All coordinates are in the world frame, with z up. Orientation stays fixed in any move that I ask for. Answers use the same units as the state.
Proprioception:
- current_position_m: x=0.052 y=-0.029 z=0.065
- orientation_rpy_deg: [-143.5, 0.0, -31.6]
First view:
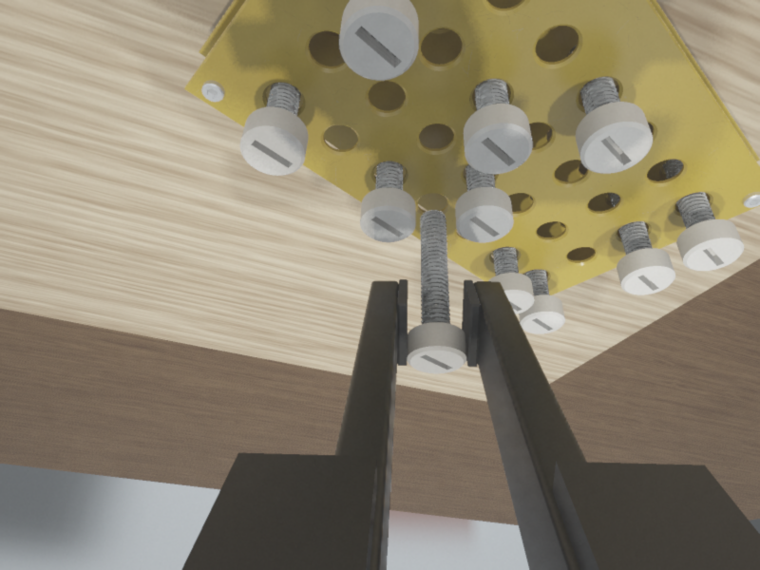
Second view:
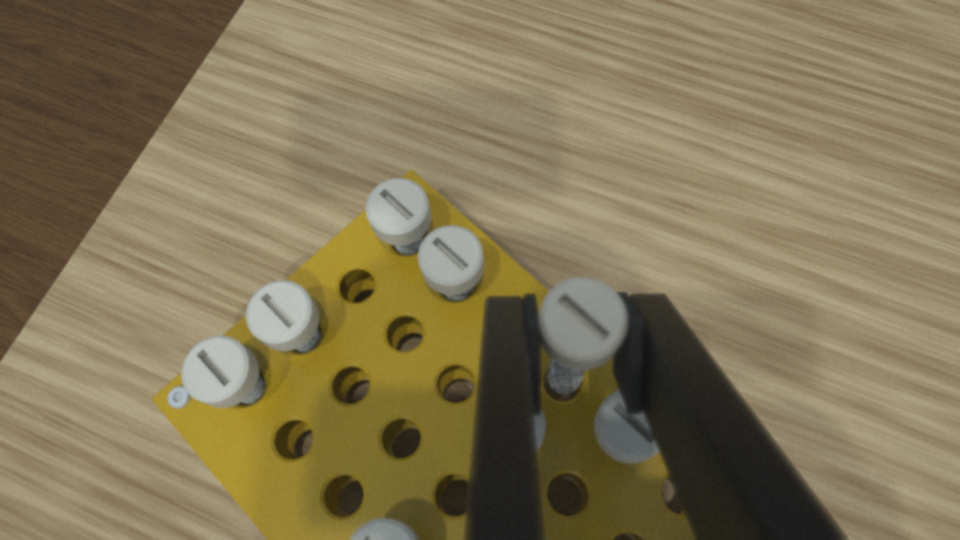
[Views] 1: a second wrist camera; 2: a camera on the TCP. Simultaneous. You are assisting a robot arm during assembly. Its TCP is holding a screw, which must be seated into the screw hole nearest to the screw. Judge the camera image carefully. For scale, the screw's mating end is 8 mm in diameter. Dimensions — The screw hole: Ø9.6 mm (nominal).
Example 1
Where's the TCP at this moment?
x=0.052 y=-0.029 z=0.065
